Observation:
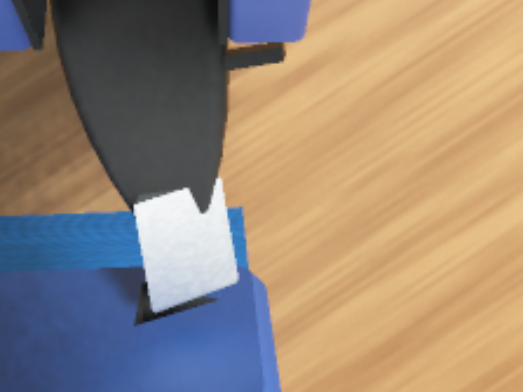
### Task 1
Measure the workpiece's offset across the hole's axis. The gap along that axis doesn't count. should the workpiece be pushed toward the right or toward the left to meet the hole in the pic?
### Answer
toward the left

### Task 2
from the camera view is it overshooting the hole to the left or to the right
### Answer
to the right

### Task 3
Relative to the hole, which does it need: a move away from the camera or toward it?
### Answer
away

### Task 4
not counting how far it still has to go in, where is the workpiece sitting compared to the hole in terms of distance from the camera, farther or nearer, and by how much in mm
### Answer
nearer, 3.8 mm

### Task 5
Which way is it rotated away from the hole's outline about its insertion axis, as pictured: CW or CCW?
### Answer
CW

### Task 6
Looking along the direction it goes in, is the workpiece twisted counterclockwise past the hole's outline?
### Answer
No.

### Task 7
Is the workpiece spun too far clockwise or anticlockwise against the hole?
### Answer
clockwise

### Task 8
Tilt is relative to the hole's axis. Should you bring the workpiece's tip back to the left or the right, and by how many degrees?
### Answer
The left, 8.6°

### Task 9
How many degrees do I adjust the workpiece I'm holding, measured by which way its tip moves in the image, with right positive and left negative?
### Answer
-8.6°

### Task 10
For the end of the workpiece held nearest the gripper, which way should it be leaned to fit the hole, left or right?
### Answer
right
